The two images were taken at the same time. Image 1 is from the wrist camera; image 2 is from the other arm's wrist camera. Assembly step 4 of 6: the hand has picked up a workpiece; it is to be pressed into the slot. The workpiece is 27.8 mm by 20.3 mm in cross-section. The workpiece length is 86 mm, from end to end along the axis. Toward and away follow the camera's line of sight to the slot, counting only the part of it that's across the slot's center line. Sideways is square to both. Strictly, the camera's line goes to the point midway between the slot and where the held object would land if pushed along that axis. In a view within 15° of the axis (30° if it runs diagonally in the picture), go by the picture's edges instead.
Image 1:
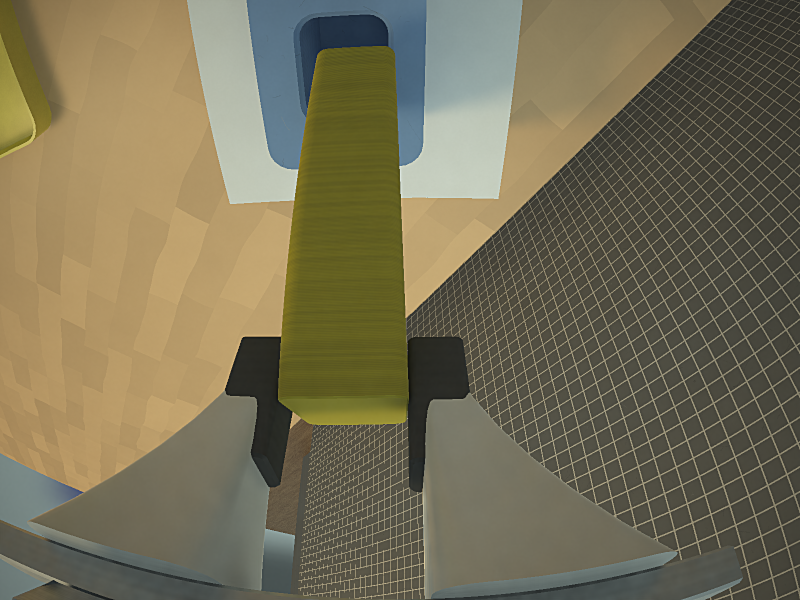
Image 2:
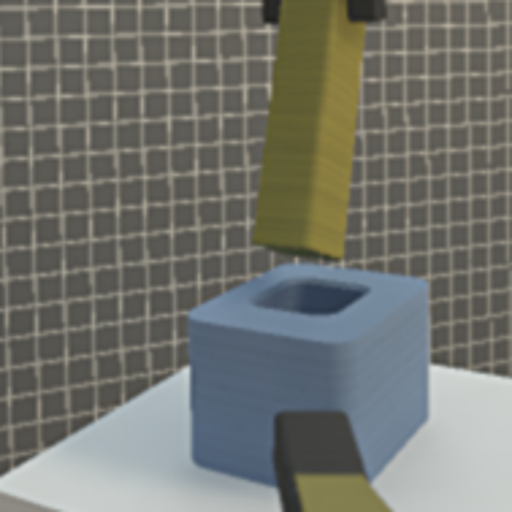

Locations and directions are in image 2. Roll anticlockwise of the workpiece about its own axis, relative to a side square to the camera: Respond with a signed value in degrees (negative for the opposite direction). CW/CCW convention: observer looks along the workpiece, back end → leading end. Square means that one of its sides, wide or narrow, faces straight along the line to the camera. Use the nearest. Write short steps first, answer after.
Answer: Across its leading end, its midline runs from [268, 249] to [328, 255]
Square to the camera, that would run from [264, 248] to [331, 257]
So it's rolled about 25° clockwise
Answer: -25

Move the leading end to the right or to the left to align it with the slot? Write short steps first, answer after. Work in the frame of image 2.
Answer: Leading end at [297, 252], slot at [310, 295]
Gap along the axis ≈ 12.0 mm
Pushed straight in, it lands at [298, 291]
Its miss has a component of 11.9 px to the left
Scale that way ≈ 3.3 px/mm
Offset = 11.9 / 3.3 = 3.6 mm
Answer: Right

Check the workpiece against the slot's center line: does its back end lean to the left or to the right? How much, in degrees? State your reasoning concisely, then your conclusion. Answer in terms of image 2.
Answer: Leading end at [297, 252]
50 mm back along its center line: [315, 96]
If it were straight, that would be at [294, 90]
The difference has a component of 20.5 px to the right
At about 3.22 px/mm, that's 20.5 / 3.22 = 6.4 mm
Its back end leans asin(6.4 / 50) = 7° that way, so its leading end points to the left
Answer: 7° right

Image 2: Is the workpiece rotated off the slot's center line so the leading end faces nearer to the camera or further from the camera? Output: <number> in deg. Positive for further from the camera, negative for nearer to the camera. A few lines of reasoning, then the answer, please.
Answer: If it were straight, the workpiece would be seen about 76° from end-on
It's seen about 96° from end-on
Its back end leans 96 - 76 = 20° further from the camera, so its leading end points nearer to the camera
Answer: -20

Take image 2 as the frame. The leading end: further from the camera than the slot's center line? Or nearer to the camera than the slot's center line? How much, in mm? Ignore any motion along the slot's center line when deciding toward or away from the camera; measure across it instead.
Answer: 4.1 mm further

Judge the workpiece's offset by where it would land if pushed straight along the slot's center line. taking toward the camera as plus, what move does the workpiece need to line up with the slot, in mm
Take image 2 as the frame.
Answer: +4.1 mm

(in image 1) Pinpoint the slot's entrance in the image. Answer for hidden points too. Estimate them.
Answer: [344, 69]

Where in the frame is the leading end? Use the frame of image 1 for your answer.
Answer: [358, 87]

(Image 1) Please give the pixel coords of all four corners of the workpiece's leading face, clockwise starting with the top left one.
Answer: [315, 49], [395, 45], [395, 121], [327, 124]

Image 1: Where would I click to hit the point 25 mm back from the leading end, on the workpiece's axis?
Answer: [355, 150]

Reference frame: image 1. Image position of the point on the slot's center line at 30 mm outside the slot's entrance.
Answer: [331, 101]

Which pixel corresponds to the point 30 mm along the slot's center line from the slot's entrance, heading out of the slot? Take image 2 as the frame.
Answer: [308, 197]

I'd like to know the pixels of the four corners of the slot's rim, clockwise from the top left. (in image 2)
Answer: [245, 303], [295, 276], [372, 287], [327, 316]

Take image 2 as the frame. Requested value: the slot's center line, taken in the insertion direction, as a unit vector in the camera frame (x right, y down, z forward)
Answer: [0.02, 1.00, 0.05]

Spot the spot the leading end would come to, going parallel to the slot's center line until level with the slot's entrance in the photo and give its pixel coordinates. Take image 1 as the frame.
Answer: [361, 75]
